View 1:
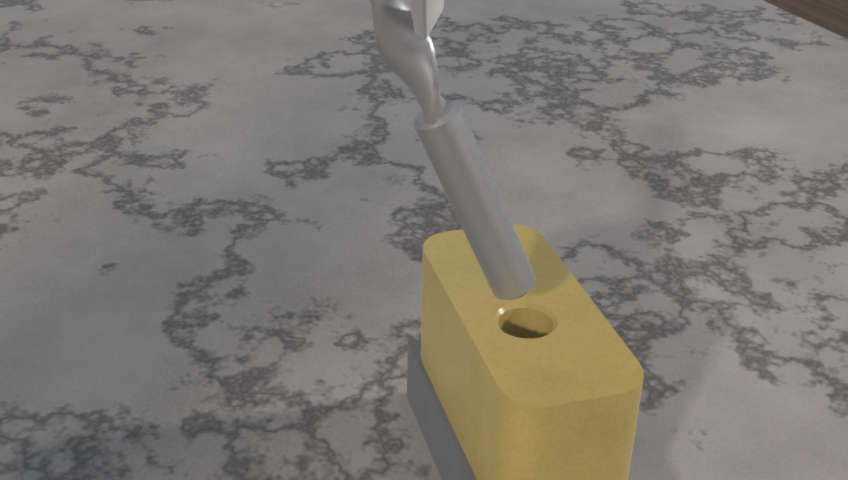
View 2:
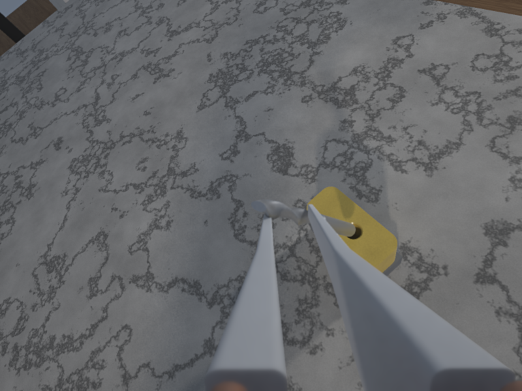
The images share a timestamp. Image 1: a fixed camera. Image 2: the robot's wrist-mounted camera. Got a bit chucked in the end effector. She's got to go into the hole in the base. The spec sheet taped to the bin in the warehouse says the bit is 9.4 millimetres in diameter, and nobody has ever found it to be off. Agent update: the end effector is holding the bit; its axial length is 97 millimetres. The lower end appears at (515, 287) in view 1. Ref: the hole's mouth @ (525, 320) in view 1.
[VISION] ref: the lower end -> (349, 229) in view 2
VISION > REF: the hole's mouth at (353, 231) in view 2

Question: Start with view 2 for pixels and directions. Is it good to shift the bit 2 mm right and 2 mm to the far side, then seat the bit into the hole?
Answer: No. Swing the bit's rear end 21° right and 11° to the far side, pivoting on its lower end. Then make that move, and push it straight in.
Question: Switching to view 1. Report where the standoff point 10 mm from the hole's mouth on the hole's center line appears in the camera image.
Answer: (529, 280)
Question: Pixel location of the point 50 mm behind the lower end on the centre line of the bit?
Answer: (421, 82)
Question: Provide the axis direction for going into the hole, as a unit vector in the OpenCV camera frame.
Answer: [-0.02, 0.86, 0.50]
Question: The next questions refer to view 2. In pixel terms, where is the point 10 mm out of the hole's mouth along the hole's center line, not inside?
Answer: (352, 225)
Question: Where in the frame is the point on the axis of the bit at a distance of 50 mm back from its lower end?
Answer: (312, 220)
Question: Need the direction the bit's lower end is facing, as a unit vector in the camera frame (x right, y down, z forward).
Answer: [0.63, 0.19, 0.75]
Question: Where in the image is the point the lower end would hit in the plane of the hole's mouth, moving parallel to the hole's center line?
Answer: (350, 234)
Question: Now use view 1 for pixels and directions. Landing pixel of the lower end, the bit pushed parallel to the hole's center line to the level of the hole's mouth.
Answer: (512, 323)
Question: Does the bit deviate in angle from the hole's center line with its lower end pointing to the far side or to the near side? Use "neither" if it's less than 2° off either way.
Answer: far side
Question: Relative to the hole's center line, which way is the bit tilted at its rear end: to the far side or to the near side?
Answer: near side
